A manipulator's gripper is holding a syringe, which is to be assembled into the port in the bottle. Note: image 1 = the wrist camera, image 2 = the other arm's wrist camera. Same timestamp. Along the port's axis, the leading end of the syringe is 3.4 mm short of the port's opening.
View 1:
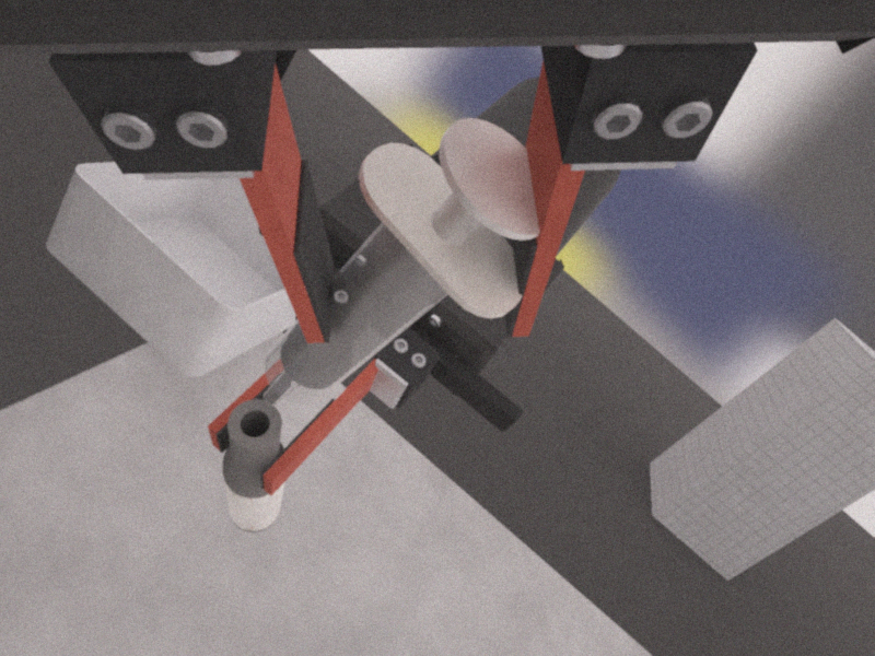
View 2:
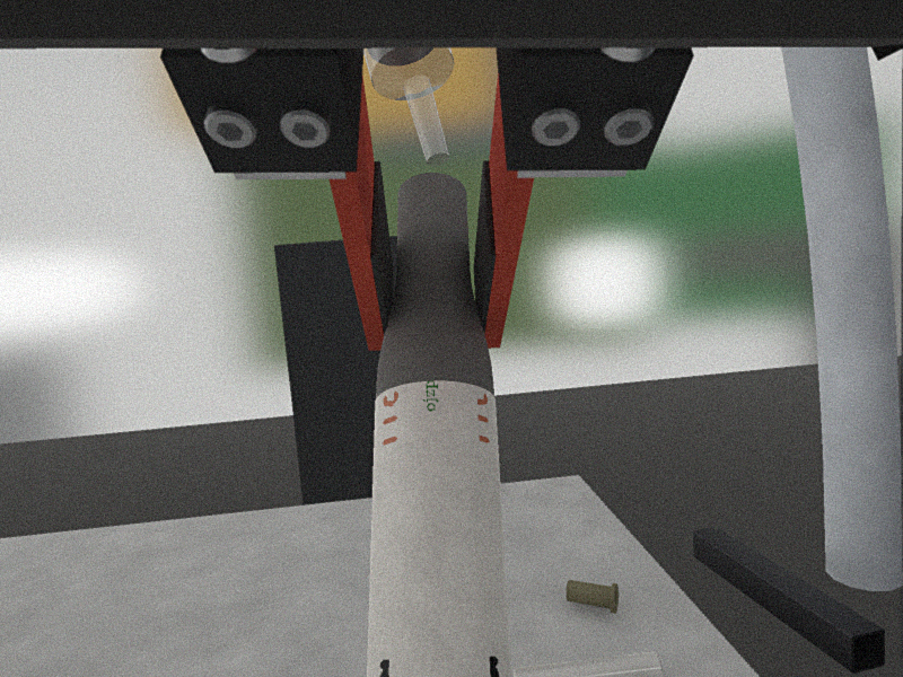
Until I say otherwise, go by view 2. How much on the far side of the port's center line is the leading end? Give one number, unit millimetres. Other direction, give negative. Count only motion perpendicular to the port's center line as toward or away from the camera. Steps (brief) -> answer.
View 2: leading end at (438, 159), port at (432, 196)
View 1: leading end at (270, 398), port at (255, 423)
Let g be the gap along the axis, d the offset away from view 2's camera, and s the offset to the right in view 2
s ≈ 1.3 mm
In view 2 it looks 7.3 mm out along the axis: 0.77 g - 0.63 d = 7.3
In view 1 it looks 4.3 mm across the axis (right is positive): -0.71 d - 0.7 s = 4.3
Solving: g = 3.5 mm, d = -7.3 mm
Answer: -7.3
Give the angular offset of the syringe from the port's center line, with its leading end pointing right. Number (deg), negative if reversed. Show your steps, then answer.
Leading end at (438, 159)
20 mm back along its center line: (414, 78)
If it were straight, that would be at (436, 90)
The difference has a component of 21.6 px left
At about 4.59 px/mm, that's 21.6 / 4.59 = 4.7 mm
Its rear end leans asin(4.7 / 20) = 14° that way, so its leading end points right
Answer: +14
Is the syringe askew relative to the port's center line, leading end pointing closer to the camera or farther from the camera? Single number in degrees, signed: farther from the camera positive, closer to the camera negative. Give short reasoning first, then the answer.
Leading end at (438, 159)
20 mm back along its center line: (414, 78)
If it were straight, that would be at (436, 90)
The difference has a component of 15.5 px closer to the camera
At about 3.74 px/mm, that's 15.5 / 3.74 = 4.1 mm
Its rear end leans asin(4.1 / 20) = 12° that way, so its leading end points farther from the camera
Answer: +12
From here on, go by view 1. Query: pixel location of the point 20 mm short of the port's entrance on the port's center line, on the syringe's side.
(255, 398)
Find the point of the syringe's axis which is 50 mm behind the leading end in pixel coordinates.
(347, 324)
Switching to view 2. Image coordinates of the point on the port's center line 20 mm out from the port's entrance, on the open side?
(431, 126)
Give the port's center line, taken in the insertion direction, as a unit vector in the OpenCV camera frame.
[0.03, 0.90, -0.44]
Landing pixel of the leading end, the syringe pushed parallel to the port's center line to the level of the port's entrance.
(438, 172)
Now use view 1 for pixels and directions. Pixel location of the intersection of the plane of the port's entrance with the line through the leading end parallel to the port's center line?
(270, 402)
